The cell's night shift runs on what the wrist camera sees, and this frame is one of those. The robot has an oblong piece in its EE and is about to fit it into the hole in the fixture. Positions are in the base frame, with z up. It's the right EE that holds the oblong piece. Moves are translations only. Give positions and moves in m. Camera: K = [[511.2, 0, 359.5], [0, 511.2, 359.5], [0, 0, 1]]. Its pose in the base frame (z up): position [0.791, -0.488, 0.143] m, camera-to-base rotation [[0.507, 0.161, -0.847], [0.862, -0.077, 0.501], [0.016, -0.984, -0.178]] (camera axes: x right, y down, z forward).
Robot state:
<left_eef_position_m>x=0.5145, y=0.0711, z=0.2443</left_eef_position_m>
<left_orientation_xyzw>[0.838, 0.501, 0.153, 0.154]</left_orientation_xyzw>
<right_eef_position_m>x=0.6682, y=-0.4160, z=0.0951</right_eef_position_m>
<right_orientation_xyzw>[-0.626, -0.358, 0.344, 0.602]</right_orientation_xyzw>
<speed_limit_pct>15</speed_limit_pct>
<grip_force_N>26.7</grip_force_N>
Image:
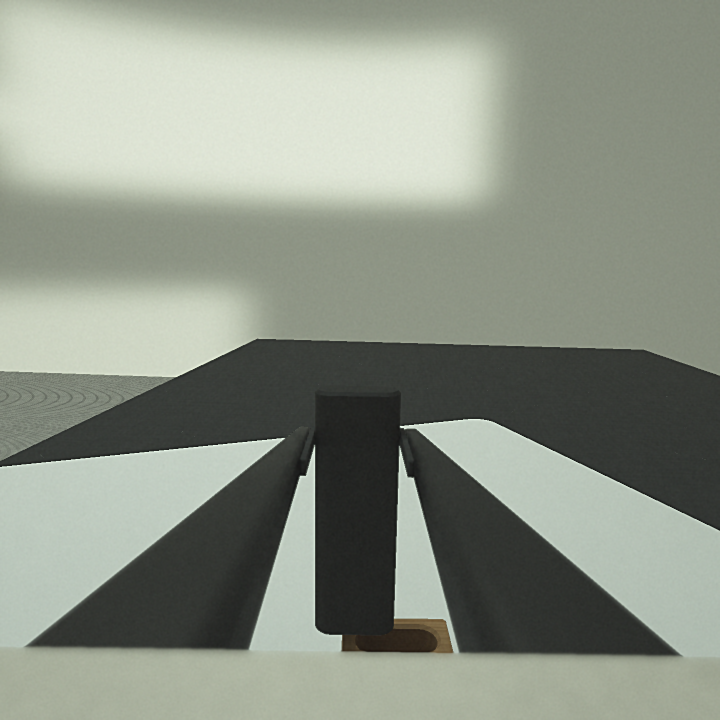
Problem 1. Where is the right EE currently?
x=0.6682, y=-0.4160, z=0.0951
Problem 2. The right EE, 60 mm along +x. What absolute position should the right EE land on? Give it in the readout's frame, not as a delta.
x=0.7282, y=-0.4160, z=0.0951
